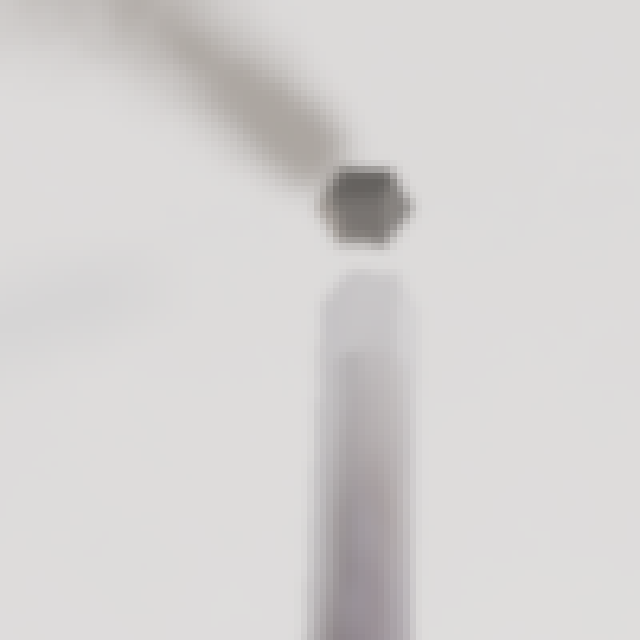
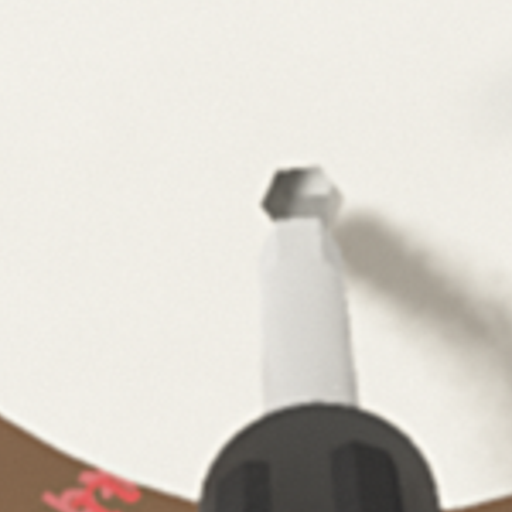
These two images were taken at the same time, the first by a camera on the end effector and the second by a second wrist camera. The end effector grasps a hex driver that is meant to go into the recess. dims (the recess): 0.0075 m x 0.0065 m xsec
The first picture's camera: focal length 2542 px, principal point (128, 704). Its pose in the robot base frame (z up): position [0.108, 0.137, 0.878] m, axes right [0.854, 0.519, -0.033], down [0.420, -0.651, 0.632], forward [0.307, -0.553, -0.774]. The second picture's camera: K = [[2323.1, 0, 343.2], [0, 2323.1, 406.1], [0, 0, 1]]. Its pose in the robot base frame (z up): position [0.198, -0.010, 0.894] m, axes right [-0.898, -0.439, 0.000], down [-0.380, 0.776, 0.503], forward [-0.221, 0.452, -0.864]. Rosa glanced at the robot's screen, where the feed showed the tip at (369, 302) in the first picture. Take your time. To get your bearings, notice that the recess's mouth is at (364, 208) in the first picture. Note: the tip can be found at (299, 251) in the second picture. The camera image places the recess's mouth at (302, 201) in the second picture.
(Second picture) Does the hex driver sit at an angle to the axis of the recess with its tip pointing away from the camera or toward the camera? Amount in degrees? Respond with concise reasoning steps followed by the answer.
Tip at (299, 251)
30 mm back along its center line: (311, 403)
If it were straight, that would be at (292, 441)
The difference has a component of 36.7 px toward the camera
At about 12.29 px/mm, that's 36.7 / 12.29 = 3.0 mm
Its rear end leans asin(3.0 / 30) = 6° that way, so its tip points away from the camera
So: away, 6°

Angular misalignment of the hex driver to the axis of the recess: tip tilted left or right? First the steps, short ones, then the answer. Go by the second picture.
Tip at (299, 251)
30 mm back along its center line: (311, 403)
If it were straight, that would be at (292, 441)
The difference has a component of 17.2 px right
At about 14.29 px/mm, that's 17.2 / 14.29 = 1.2 mm
Its rear end leans asin(1.2 / 30) = 2° that way, so its tip points left
So: left

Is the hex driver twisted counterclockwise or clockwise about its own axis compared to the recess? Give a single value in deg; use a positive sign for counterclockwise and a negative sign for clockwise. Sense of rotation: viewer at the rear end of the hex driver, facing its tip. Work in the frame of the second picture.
-3

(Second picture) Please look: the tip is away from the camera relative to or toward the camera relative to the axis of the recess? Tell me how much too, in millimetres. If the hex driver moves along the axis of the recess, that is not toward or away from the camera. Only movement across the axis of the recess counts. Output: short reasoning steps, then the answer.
The second picture: tip at (299, 251), recess at (302, 201)
The first picture: tip at (369, 302), recess at (364, 208)
Let g be the gap along the axis, d the offset away from the second picture's camera, and s the offset to the right in the second picture
s ≈ -0.1 mm
In the second picture it looks 4.0 mm out along the axis: 0.43 g + 0.9 d = 4.0
In the first picture it looks 6.4 mm out along the axis: 0.47 g - 0.85 d - 0.23 s = 6.4
Solving: g = 11.6 mm, d = -1.1 mm
So: toward, 1.1 mm

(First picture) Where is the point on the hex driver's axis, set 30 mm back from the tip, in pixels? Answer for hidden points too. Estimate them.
(360, 593)

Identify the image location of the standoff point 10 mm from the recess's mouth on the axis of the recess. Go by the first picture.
(370, 277)

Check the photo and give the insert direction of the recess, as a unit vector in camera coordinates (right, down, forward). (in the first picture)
[0.03, -0.63, 0.77]

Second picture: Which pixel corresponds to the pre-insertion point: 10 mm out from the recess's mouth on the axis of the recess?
(300, 253)

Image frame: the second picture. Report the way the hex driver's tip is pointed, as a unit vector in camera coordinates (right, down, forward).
[-0.04, -0.42, 0.91]

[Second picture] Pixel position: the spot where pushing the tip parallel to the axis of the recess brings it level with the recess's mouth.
(301, 190)

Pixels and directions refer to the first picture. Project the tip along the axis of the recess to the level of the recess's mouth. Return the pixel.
(363, 220)

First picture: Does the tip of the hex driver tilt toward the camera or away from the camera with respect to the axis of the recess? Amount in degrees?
toward, 5°

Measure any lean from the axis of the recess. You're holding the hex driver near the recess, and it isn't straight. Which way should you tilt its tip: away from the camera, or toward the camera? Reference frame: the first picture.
away
